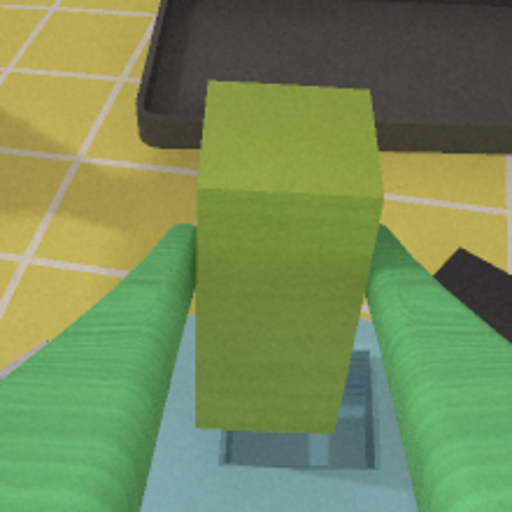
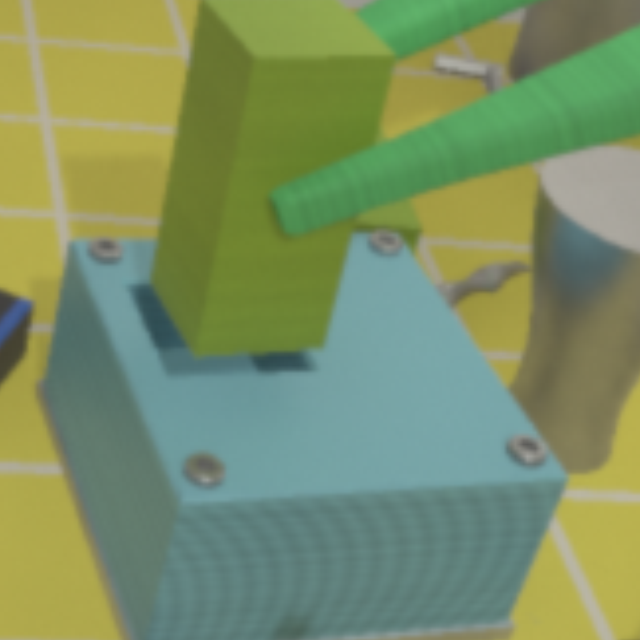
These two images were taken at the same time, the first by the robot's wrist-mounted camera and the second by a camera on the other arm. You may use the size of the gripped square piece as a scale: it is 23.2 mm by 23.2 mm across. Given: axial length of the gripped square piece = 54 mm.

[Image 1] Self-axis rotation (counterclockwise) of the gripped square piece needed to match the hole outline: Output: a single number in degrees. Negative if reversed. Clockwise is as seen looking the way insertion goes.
-1.6
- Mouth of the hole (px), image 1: (300, 402)
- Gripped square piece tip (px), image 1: (265, 376)
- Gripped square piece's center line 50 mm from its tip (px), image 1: (288, 155)
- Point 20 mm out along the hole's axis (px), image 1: (303, 332)
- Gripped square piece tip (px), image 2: (234, 314)
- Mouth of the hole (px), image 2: (218, 323)
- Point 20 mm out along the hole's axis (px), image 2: (241, 229)
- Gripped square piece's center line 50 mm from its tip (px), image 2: (291, 45)
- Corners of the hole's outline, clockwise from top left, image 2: (127, 281), (262, 277), (313, 367), (169, 373)
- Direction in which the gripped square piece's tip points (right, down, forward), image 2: [-0.11, 0.85, 0.51]
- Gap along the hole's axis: 0.69 cm
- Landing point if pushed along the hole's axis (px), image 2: (226, 345)
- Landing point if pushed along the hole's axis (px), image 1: (266, 398)
